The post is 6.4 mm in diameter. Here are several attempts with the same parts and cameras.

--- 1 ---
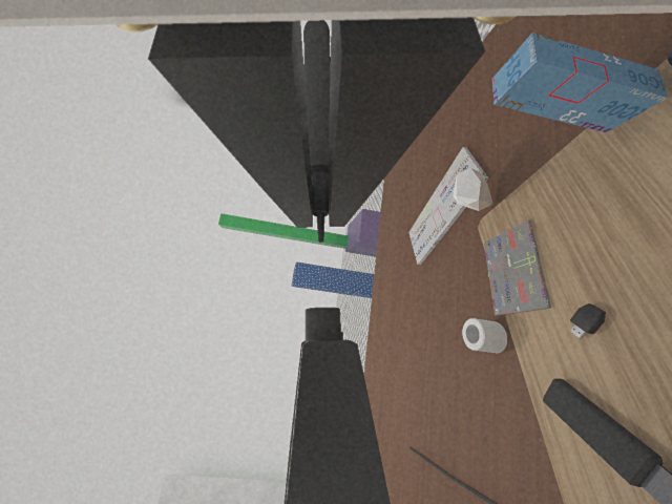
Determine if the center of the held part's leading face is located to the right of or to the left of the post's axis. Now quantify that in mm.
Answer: 0.0 mm
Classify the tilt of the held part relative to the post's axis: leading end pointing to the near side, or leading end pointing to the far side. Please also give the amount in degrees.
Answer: 0°
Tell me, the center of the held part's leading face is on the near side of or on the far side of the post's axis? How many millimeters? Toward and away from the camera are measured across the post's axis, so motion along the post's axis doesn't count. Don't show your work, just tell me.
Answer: 0.0 mm
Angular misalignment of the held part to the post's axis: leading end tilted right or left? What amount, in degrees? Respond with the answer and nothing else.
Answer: 0°
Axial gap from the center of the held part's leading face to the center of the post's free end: 22.5 mm

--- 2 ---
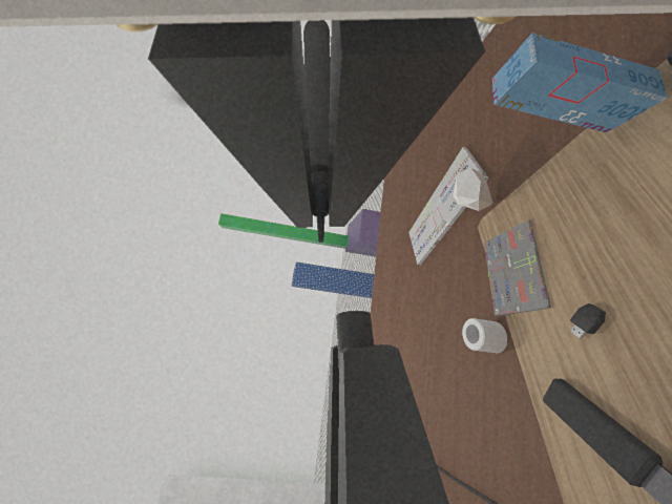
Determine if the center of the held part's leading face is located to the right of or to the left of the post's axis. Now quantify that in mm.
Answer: 9.6 mm right
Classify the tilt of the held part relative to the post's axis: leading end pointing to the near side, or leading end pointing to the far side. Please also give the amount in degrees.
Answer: 8° to the far side
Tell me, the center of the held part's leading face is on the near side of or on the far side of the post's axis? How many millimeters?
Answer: 3.3 mm to the far side
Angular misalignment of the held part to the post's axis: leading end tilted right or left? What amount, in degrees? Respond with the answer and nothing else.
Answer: 1° left
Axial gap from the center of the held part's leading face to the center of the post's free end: 24.2 mm

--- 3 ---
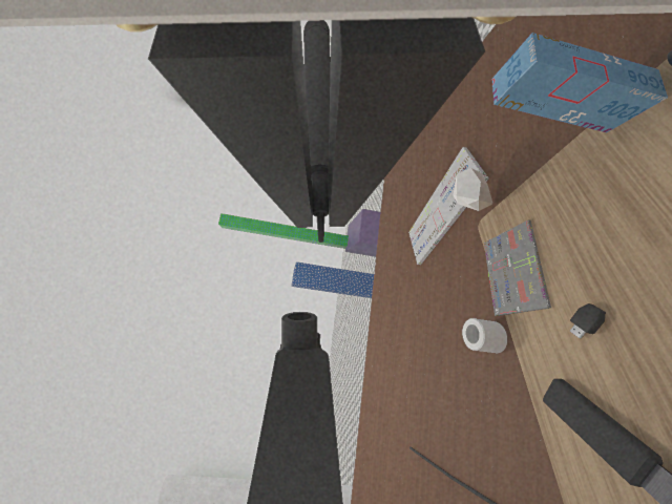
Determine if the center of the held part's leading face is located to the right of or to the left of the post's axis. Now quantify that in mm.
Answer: 7.2 mm left
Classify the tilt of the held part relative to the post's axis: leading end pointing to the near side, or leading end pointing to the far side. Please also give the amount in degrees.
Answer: 21° to the near side
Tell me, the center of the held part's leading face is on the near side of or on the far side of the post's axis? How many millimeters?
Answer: 0.4 mm to the near side
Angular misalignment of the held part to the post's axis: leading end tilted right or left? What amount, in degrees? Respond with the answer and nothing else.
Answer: 1° right
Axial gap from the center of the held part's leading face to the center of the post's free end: 24.7 mm

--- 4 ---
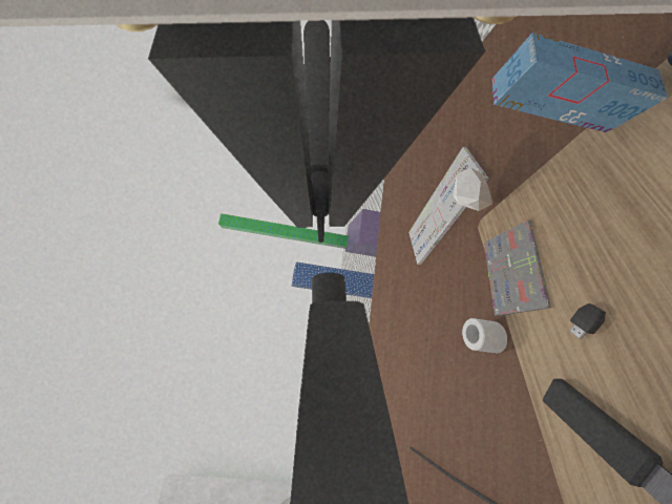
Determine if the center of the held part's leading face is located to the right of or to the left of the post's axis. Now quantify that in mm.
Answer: 2.0 mm right
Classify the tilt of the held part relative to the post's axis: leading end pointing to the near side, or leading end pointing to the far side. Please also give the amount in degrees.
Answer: 8° to the far side
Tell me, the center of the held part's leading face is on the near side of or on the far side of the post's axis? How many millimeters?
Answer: 1.4 mm to the far side
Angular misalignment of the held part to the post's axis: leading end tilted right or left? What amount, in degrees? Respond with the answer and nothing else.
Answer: 1° left
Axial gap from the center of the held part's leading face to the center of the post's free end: 12.4 mm

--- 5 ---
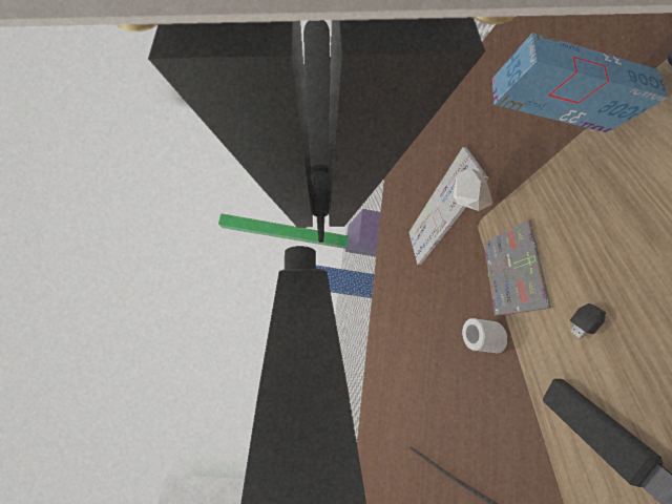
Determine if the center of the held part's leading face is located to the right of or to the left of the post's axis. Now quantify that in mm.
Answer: 7.3 mm left
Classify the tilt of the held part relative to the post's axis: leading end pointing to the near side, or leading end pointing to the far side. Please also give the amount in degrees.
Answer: 1° to the far side
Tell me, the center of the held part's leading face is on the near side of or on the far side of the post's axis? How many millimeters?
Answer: 3.9 mm to the far side
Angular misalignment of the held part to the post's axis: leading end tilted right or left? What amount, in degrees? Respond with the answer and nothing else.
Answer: 0°
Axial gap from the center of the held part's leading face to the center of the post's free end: 2.0 mm
